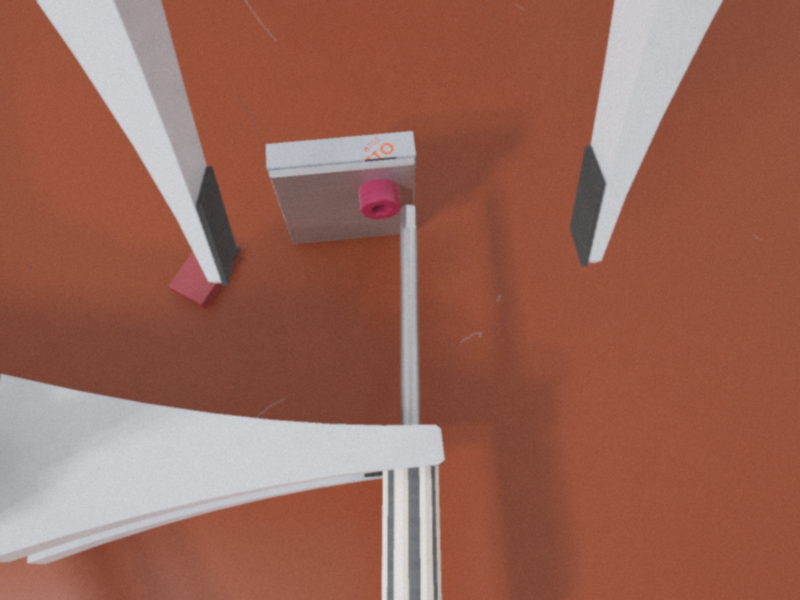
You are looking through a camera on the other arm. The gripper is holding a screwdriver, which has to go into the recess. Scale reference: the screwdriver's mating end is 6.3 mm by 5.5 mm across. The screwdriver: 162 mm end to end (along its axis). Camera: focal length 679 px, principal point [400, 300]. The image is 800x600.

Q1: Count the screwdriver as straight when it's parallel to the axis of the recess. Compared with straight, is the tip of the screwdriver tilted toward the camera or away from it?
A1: The tip is tilted 4° away from the camera.
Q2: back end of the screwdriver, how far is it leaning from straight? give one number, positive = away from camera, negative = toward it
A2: -4°
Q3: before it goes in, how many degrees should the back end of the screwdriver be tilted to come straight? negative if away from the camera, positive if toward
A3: -4°
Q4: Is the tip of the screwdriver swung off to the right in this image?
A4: Yes.
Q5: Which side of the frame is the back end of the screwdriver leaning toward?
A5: Left
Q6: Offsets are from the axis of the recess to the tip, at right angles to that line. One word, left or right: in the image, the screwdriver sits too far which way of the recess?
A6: right
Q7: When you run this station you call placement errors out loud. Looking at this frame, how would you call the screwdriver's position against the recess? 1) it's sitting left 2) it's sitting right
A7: 2
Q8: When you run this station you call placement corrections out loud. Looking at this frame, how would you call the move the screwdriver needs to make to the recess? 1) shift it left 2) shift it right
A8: 1
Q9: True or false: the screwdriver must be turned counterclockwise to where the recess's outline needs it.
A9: True
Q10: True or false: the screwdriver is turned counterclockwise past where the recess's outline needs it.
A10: False
